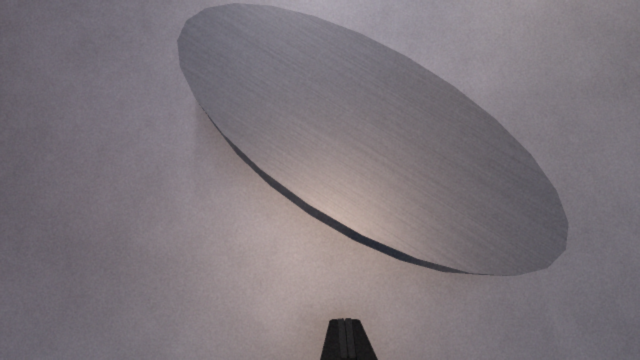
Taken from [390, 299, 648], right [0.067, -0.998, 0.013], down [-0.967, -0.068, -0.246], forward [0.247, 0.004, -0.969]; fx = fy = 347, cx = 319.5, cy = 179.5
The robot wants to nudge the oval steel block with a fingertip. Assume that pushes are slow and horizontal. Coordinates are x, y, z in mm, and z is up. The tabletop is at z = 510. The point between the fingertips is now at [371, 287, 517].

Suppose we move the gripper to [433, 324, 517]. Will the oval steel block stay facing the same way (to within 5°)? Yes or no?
No

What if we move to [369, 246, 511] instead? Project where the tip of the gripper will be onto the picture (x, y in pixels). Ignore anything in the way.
[455, 338]
